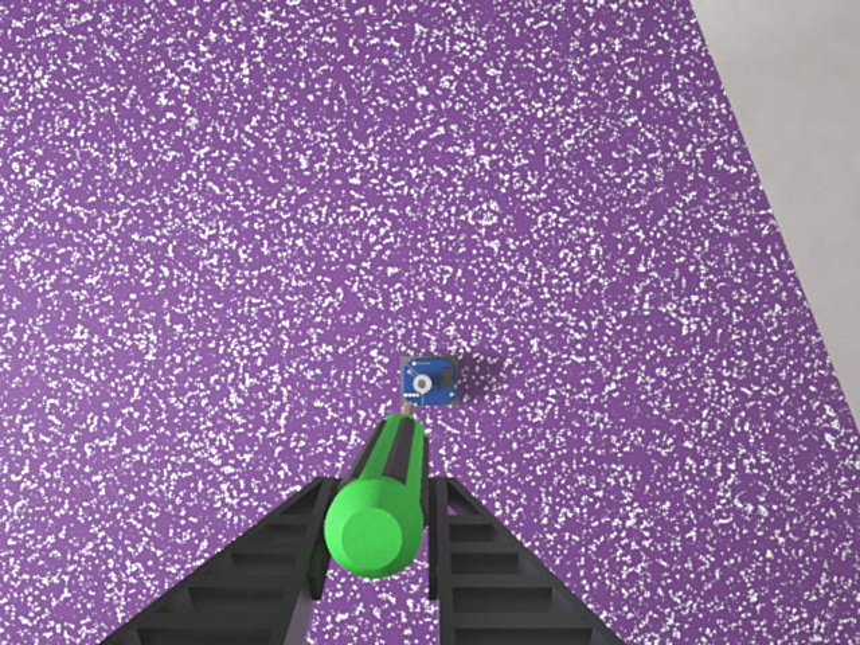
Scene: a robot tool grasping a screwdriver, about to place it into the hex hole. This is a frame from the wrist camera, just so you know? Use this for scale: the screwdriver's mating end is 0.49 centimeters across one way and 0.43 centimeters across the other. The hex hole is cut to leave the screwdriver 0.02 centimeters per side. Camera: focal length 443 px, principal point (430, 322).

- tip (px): (409, 406)
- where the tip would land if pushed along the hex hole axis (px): (415, 386)
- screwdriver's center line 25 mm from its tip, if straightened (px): (406, 418)

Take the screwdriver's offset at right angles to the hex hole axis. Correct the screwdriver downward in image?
No

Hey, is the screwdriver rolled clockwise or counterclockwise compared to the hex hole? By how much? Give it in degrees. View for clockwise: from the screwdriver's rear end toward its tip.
Unclear from this view: probably between 22° clockwise and 14° counterclockwise. A closer look or another angle would help.

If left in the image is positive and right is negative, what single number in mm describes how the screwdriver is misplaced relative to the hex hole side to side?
+4.1 mm

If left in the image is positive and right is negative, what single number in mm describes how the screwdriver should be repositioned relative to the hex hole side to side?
-4.1 mm
